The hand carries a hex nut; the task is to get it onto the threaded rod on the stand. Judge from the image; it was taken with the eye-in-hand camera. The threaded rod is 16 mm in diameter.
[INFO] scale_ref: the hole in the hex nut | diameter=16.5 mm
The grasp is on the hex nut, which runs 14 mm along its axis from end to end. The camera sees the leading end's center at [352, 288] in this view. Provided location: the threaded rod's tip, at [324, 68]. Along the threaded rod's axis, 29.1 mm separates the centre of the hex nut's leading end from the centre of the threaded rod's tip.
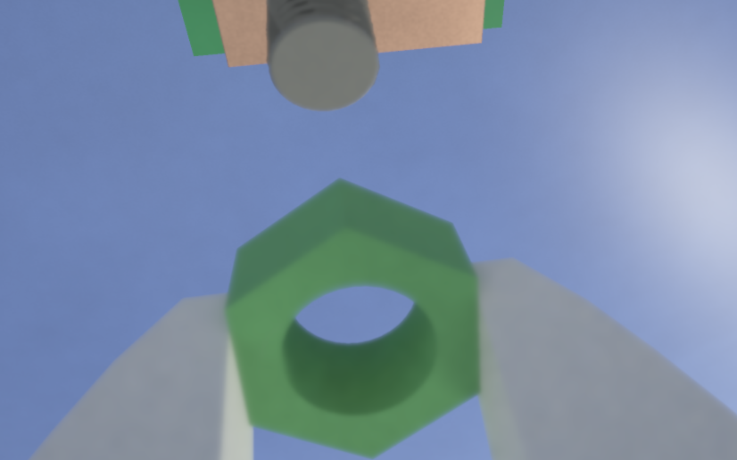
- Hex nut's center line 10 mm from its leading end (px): [357, 334]
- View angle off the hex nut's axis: 31°
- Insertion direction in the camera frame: [-0.14, -0.71, 0.69]
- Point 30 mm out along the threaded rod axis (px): [341, 222]
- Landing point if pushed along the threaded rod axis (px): [335, 139]
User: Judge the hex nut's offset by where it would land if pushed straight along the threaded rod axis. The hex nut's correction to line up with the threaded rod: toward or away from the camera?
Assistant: Toward
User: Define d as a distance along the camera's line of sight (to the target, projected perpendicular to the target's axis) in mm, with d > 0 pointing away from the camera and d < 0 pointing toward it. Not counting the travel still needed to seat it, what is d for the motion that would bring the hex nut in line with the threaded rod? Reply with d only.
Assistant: -12.8
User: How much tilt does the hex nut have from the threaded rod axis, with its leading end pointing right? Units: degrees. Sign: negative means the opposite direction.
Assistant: 0
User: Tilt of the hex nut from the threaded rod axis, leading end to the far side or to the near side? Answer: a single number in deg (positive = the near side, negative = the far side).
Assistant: -21
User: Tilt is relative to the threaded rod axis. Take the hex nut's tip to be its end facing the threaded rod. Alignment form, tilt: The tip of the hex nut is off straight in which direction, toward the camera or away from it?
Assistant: The tip is off straight by 21° away from the camera.
